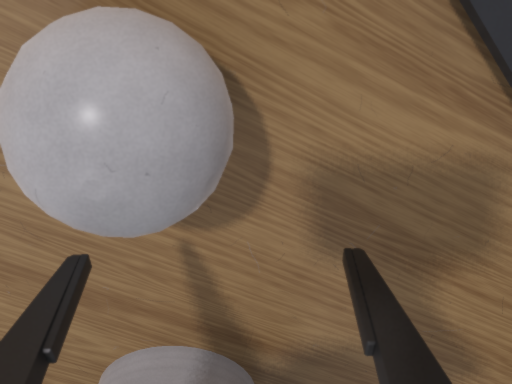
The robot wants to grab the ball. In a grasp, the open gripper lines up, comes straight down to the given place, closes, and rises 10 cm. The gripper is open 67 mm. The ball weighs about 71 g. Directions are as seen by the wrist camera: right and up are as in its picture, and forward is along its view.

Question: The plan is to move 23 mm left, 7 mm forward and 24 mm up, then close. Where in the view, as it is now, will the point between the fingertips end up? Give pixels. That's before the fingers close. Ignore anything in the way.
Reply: [135, 169]

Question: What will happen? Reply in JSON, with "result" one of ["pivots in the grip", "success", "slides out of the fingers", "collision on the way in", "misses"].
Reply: {"result": "success"}

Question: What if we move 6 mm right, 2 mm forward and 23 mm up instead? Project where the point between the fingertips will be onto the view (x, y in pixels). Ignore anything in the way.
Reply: [238, 171]

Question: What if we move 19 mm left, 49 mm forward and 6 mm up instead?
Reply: [177, 221]
